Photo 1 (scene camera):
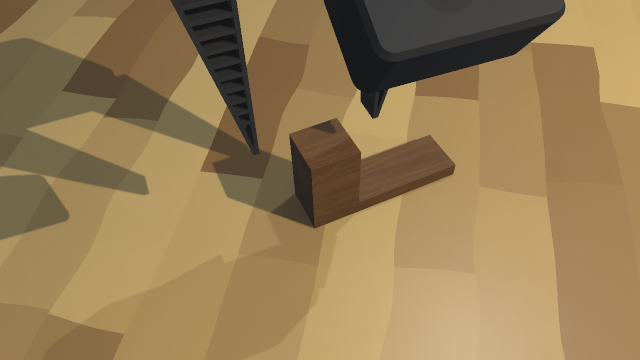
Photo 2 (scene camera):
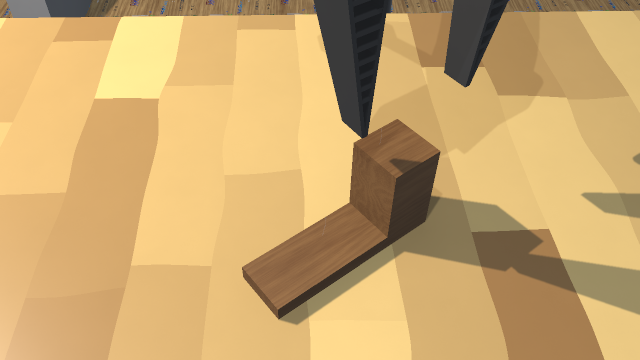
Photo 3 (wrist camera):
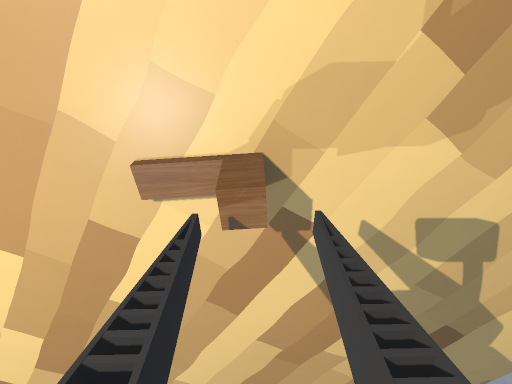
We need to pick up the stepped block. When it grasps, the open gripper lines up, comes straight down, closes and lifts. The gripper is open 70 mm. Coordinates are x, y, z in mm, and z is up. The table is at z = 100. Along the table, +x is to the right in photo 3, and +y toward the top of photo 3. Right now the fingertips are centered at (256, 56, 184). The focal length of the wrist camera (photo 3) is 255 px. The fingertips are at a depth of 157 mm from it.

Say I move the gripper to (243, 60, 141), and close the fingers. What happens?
It's held firmly, and lifts cleanly.

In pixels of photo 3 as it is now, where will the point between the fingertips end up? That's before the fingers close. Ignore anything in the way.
(239, 183)

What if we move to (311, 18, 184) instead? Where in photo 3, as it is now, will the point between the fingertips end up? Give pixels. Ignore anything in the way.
(337, 266)

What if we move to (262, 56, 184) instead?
(267, 223)
